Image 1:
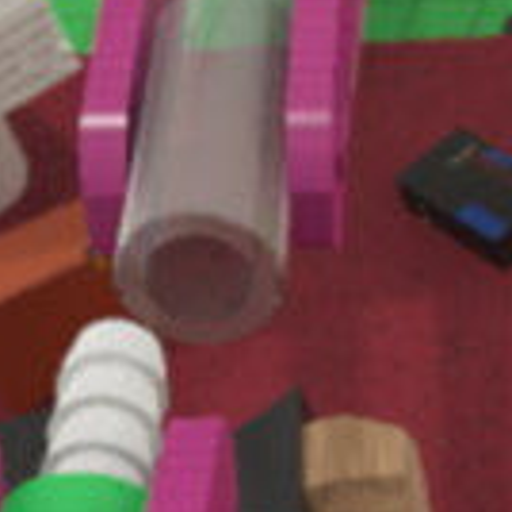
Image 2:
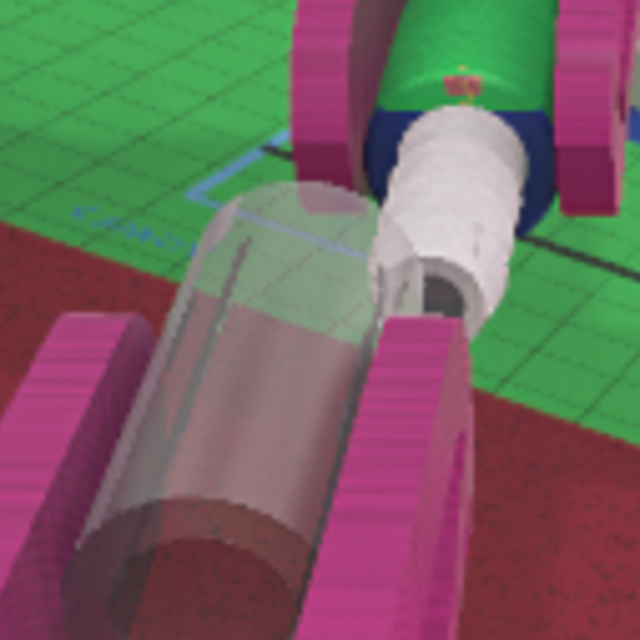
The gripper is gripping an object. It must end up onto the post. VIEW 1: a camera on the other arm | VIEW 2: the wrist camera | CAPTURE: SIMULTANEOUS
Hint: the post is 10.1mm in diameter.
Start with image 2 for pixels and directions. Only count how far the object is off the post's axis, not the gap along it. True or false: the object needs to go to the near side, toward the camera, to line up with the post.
False

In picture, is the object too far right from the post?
No

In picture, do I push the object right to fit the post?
Yes
